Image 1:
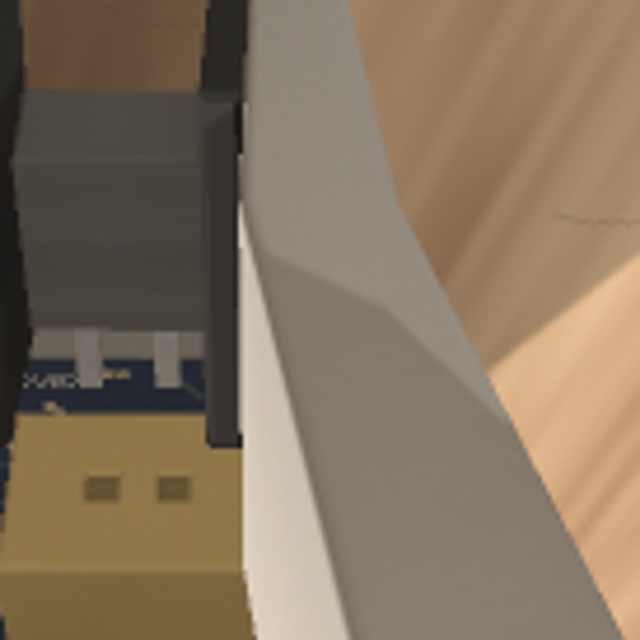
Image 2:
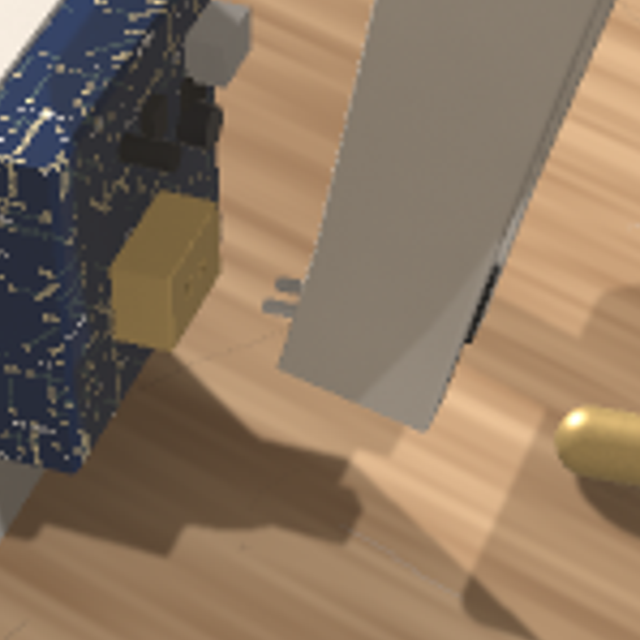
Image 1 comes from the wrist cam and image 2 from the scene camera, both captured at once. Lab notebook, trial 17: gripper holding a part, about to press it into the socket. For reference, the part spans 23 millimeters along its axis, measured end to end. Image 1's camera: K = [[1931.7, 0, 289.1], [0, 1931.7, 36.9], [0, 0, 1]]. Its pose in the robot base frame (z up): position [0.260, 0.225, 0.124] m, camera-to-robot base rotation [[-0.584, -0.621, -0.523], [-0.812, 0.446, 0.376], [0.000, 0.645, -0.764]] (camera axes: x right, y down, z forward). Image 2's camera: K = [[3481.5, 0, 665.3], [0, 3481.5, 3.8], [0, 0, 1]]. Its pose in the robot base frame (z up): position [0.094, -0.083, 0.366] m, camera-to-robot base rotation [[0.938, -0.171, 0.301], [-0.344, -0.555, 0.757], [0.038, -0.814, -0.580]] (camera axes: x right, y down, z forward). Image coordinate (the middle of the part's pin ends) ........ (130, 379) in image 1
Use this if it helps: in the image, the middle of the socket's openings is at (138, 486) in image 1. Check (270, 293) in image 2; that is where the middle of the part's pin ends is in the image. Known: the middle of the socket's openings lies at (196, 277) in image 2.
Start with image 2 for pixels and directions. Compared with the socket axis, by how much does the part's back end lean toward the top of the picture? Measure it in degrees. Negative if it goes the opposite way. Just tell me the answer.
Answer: 0
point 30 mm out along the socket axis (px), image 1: (114, 180)
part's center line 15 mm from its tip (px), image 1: (119, 221)
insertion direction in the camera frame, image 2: [-0.96, -0.19, 0.20]
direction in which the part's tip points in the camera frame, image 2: [-0.96, -0.19, 0.21]
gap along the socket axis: 11 mm
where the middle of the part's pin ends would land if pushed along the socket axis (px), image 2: (196, 277)
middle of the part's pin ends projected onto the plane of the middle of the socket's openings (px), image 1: (138, 484)

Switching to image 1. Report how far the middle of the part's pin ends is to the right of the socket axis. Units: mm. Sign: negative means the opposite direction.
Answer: 0
